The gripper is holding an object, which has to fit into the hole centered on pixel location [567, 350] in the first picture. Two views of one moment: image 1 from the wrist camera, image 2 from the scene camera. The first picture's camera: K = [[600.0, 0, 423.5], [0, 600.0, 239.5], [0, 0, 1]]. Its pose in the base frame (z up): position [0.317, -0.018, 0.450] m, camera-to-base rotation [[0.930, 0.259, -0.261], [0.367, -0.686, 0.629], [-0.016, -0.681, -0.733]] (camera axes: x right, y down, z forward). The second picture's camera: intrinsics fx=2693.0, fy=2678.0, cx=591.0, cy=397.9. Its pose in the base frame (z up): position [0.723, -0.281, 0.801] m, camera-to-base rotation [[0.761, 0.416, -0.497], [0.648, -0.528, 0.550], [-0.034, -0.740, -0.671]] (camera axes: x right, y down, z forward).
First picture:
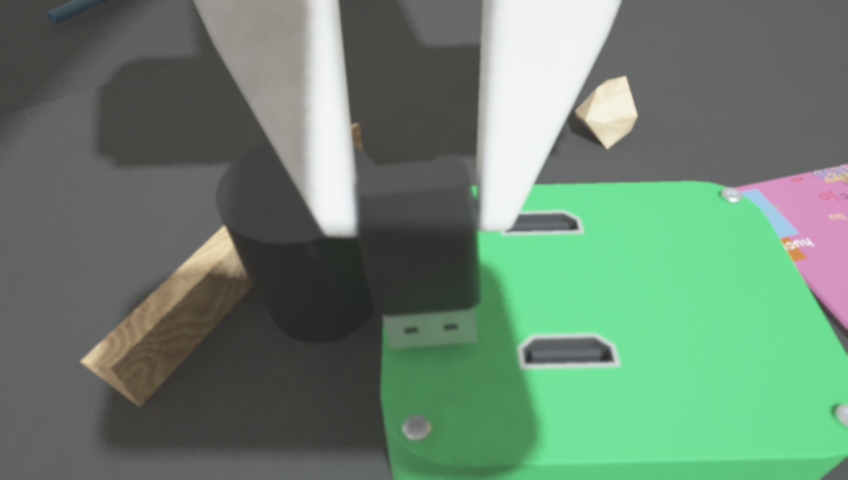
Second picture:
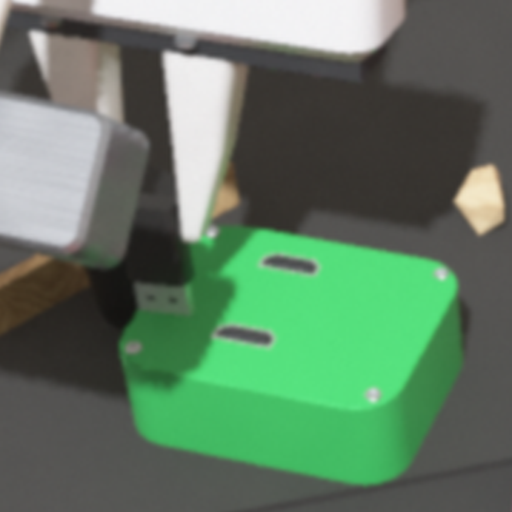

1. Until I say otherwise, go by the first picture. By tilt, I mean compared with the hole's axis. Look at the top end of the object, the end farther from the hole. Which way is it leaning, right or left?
Left

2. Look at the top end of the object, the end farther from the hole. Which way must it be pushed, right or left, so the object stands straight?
Right

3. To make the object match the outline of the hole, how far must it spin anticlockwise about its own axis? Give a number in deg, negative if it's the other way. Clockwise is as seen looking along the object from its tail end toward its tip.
-1

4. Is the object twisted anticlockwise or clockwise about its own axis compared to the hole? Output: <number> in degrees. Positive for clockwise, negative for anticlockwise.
-1

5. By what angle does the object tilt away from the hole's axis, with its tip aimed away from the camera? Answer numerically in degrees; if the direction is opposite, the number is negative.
-5

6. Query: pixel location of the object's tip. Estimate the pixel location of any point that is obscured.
(432, 335)

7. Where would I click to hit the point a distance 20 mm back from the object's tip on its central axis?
(420, 242)

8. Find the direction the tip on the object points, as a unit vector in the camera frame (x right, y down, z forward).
[0.10, 0.76, 0.65]

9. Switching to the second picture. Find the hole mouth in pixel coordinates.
(245, 335)

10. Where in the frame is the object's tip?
(168, 308)

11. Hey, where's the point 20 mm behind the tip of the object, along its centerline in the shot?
(155, 240)

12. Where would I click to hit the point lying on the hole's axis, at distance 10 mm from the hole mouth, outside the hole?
(240, 304)

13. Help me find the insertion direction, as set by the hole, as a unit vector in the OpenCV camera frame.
[0.03, 0.74, 0.67]

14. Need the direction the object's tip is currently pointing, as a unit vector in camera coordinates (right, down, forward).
[0.08, 0.82, 0.56]

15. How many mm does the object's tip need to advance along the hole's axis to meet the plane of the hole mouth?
2 mm

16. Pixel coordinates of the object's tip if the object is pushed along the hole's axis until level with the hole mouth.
(169, 314)

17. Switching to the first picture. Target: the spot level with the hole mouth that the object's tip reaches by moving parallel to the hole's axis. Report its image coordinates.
(432, 342)

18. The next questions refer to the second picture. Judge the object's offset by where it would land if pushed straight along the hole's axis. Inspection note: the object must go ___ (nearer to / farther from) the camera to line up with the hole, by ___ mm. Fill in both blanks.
Nearer to, 13 mm

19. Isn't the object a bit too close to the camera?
No

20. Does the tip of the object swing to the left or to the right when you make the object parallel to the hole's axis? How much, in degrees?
1° left
